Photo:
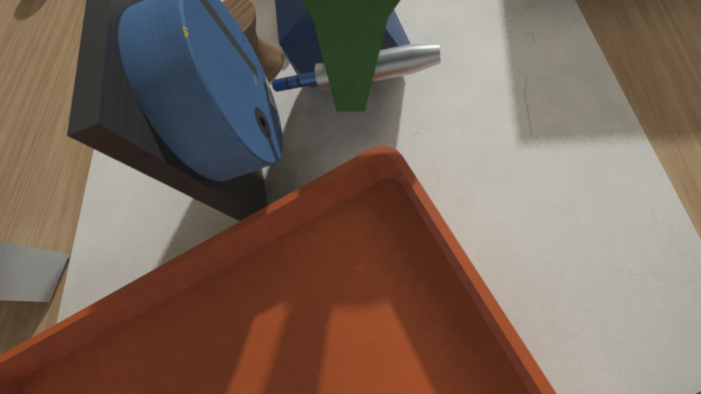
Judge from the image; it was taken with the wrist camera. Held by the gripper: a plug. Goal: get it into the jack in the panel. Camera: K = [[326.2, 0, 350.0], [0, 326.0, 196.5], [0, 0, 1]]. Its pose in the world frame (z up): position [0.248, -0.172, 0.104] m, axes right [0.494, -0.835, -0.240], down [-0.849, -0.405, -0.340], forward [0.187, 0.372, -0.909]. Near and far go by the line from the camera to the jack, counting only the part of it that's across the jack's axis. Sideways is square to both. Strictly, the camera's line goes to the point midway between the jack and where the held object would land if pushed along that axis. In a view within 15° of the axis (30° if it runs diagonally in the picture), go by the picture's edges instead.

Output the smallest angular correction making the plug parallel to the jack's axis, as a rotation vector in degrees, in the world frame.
[1, 1, 13]

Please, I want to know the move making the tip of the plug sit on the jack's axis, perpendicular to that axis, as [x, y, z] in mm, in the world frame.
[-5.3, -5.1, -4.6]

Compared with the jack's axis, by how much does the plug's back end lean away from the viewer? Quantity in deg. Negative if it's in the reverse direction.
-10

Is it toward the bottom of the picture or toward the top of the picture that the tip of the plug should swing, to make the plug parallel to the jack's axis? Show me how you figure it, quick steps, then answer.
Tip at [273, 86]
30 mm back along its center line: [376, 66]
If it were straight, that would be at [373, 48]
The difference has a component of 18.2 px toward the bottom of the picture
At about 3.96 px/mm, that's 18.2 / 3.96 = 4.6 mm
Its back end leans asin(4.6 / 30) = 9° that way, so its tip points toward the top of the picture
Final answer: down

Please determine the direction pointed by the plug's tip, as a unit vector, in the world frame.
[-0.51, 0.86, -0.03]

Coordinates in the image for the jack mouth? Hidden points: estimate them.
[263, 123]

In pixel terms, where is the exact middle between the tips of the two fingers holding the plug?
[350, 81]

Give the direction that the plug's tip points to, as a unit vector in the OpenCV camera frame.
[-0.96, 0.09, 0.25]

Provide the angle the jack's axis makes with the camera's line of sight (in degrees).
72°

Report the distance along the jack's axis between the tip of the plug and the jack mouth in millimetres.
6.8 mm

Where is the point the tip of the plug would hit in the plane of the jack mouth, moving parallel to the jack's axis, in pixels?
[252, 94]
